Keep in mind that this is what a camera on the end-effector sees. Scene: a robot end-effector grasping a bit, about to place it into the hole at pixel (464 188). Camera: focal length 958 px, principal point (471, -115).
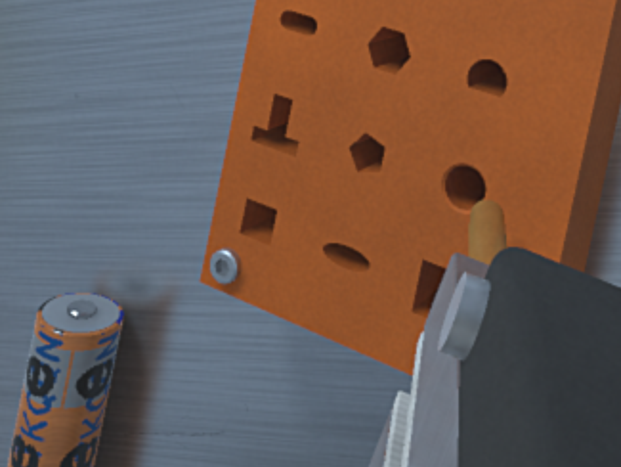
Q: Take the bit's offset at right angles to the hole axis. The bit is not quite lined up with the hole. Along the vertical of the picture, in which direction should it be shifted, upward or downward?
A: Upward
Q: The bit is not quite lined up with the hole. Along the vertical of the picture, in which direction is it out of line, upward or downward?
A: Downward
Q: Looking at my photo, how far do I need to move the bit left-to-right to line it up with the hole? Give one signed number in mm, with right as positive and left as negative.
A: -6 mm
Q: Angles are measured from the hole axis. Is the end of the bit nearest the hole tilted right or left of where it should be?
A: left
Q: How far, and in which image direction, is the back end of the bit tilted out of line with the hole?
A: 21° to the right
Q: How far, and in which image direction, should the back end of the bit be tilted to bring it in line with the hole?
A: 21° to the left
